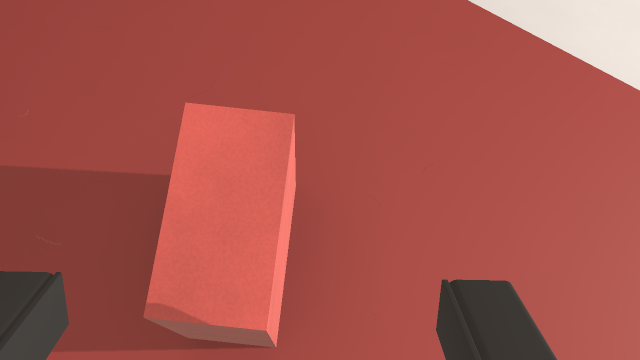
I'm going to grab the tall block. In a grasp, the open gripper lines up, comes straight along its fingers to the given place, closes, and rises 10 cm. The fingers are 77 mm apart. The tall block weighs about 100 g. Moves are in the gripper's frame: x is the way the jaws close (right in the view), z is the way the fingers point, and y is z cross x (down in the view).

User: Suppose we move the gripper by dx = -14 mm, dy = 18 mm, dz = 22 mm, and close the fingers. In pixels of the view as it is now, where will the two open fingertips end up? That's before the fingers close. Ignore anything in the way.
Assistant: (49, 312) and (357, 317)

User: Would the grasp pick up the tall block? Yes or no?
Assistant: Yes
